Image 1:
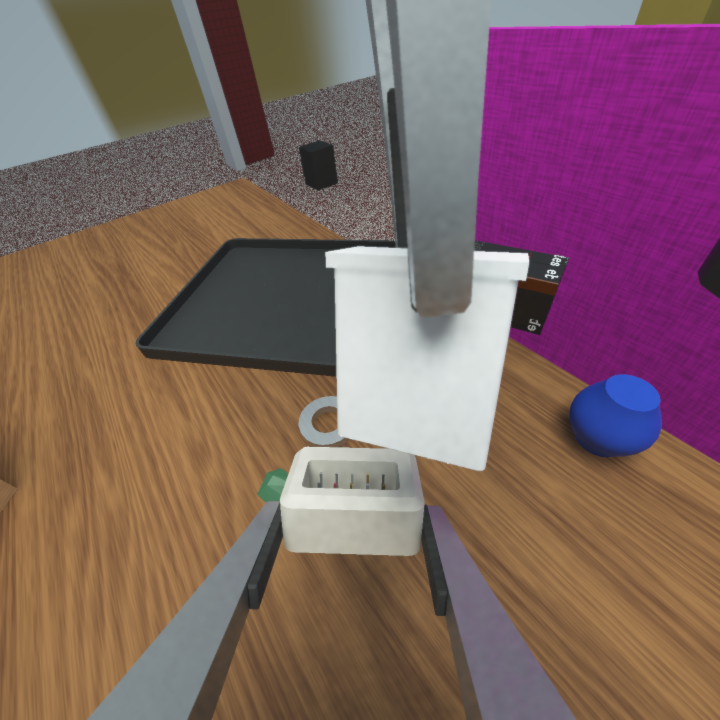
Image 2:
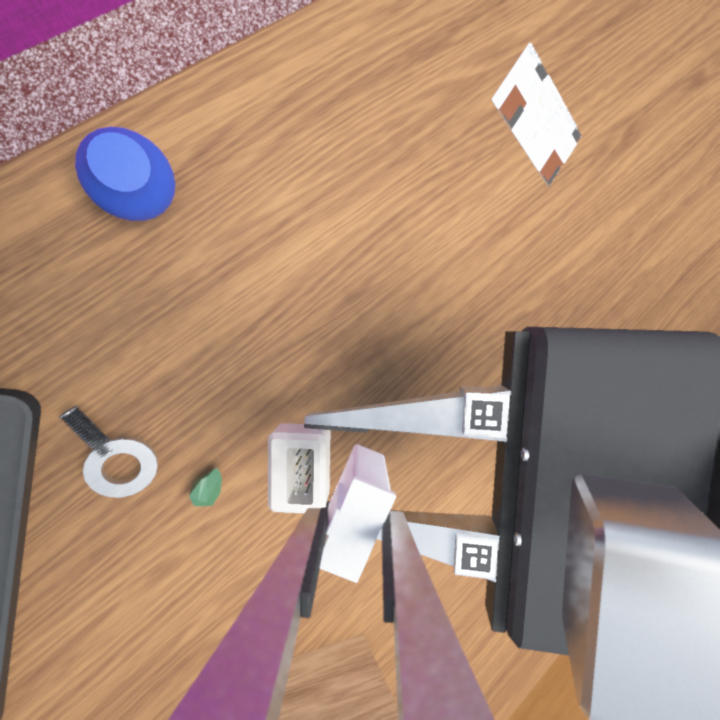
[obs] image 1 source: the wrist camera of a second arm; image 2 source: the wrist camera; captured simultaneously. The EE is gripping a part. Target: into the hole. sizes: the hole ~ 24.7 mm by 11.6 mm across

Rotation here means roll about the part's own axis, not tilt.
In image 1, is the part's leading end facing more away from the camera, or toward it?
away
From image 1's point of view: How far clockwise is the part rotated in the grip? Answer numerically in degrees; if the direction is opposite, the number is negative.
21.1
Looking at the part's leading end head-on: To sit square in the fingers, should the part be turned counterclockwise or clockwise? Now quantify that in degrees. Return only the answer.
clockwise, 21.1 degrees
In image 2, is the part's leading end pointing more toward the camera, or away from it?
away
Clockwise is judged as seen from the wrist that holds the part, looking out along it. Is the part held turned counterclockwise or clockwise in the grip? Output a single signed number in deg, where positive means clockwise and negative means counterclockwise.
21.1
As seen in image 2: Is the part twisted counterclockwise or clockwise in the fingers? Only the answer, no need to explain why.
clockwise
